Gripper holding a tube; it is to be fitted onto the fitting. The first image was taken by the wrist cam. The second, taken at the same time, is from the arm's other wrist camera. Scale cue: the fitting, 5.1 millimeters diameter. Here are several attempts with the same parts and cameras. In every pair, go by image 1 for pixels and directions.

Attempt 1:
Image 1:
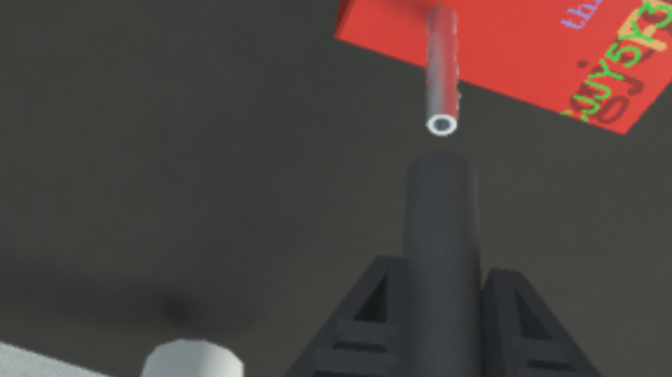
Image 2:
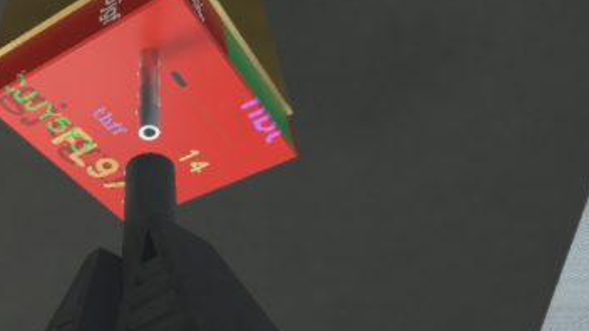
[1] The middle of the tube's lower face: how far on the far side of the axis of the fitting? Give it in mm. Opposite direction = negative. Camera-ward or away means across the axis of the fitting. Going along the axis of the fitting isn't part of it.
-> -0.1
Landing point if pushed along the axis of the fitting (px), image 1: (441, 124)

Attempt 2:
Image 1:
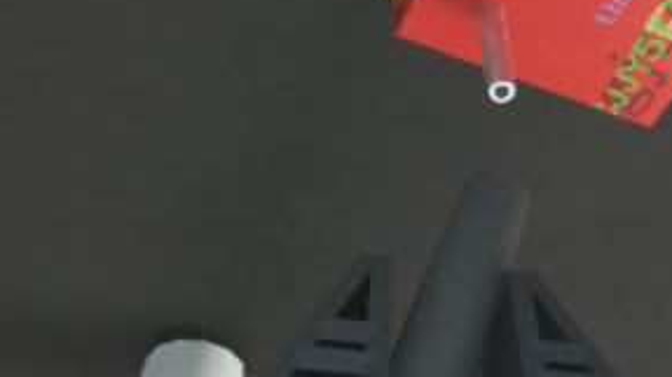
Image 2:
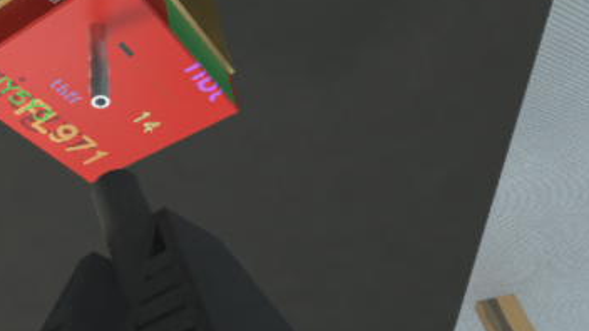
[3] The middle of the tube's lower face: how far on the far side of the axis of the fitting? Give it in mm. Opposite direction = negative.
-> -0.9
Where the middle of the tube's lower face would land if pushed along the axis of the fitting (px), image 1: (483, 89)

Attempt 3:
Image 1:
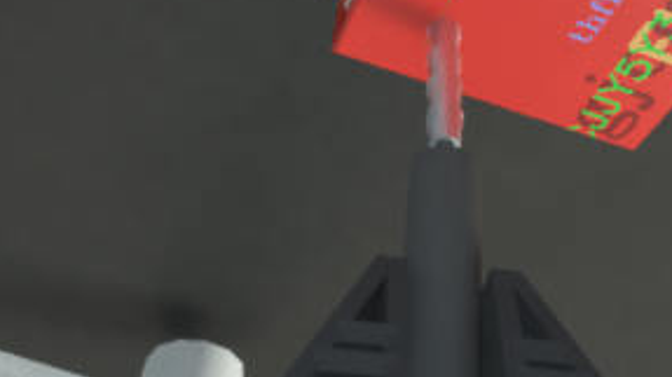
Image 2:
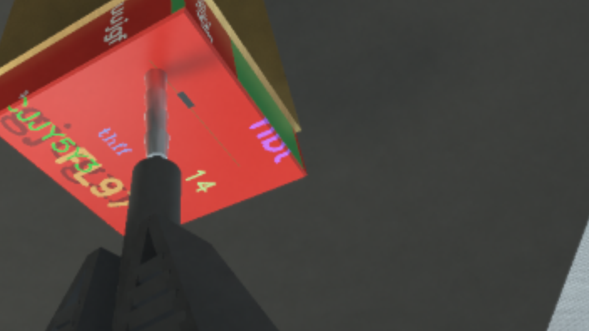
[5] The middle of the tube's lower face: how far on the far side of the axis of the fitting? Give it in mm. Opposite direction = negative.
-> 0.0
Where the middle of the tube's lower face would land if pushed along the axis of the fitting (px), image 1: (445, 146)

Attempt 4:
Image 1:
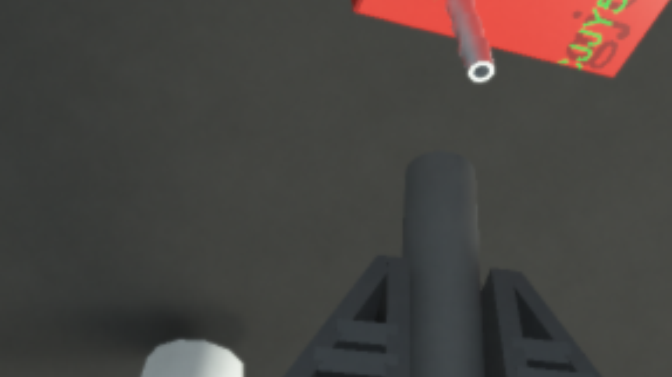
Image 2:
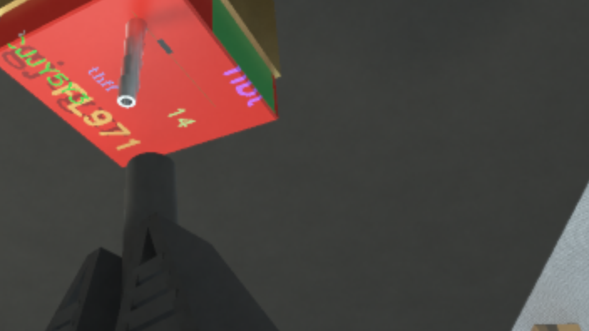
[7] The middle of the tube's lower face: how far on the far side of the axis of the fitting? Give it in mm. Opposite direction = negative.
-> -4.1
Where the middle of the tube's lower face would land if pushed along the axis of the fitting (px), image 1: (416, 68)
